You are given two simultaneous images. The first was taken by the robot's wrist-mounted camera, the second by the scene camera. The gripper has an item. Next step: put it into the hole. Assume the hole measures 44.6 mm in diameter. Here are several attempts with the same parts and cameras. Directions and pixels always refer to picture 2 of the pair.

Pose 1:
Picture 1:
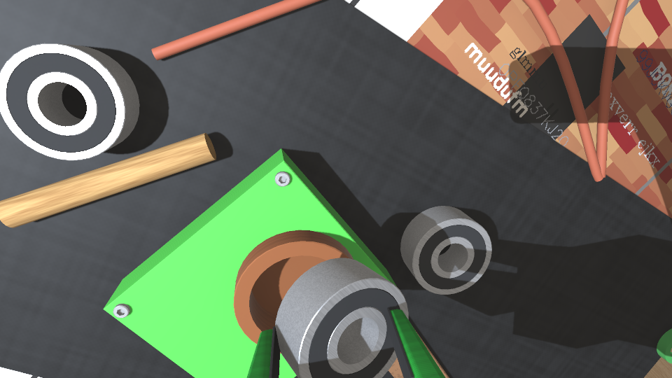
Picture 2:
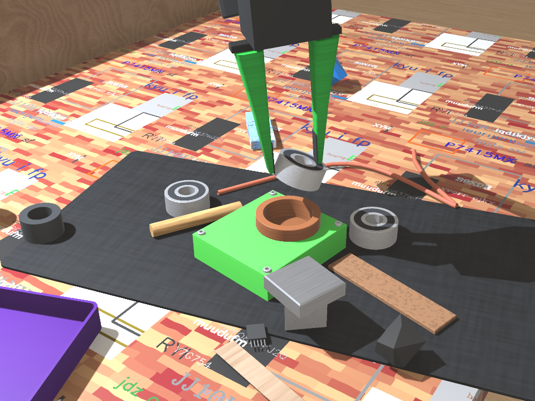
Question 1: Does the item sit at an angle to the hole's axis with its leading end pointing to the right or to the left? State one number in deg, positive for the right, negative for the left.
-20
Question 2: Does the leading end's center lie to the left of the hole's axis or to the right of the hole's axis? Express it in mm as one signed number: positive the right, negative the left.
6.6
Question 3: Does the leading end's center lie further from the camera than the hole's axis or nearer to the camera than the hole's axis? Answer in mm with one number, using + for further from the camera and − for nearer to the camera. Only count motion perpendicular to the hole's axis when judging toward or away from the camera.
12.7
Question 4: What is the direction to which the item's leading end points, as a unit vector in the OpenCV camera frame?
[-0.34, 0.85, 0.40]

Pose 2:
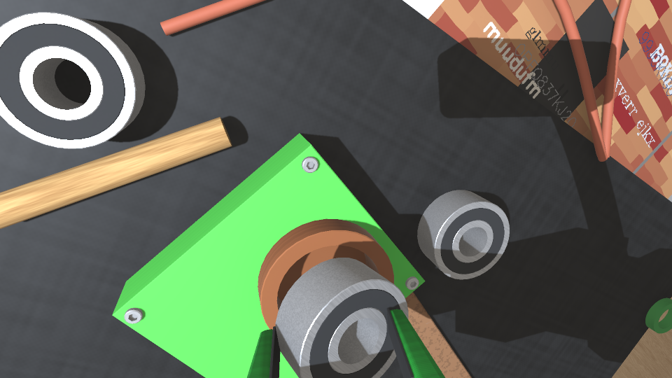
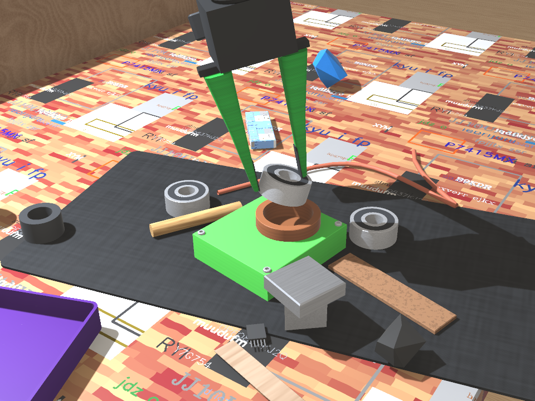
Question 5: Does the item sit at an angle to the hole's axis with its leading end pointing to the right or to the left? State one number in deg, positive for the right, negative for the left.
-16
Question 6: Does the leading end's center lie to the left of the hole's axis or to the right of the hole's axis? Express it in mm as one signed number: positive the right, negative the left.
-5.3
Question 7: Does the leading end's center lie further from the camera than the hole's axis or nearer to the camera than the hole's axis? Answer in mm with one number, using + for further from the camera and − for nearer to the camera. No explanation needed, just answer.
2.9
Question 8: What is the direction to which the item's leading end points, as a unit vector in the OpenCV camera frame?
[-0.26, 0.86, 0.43]

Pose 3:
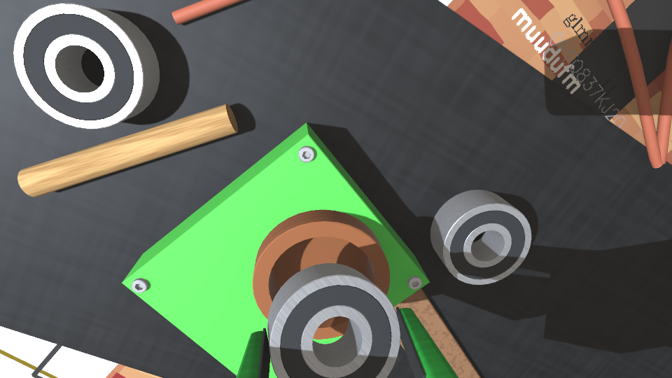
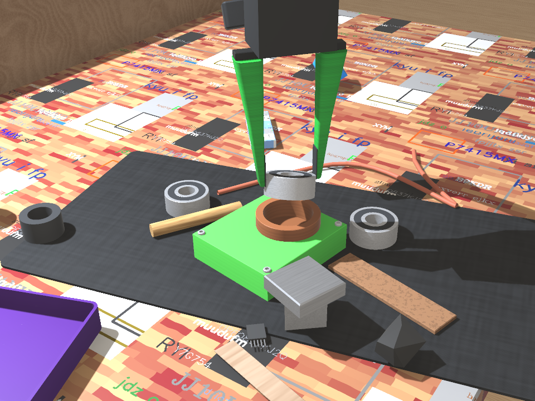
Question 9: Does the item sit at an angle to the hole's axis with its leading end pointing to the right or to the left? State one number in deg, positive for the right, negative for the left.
-3
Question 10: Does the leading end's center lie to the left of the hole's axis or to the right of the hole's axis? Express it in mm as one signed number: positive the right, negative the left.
0.9
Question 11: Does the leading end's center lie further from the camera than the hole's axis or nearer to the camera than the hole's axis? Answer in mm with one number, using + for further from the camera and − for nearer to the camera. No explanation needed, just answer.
-3.2
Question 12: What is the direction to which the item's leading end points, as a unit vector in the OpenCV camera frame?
[-0.05, 0.98, 0.20]
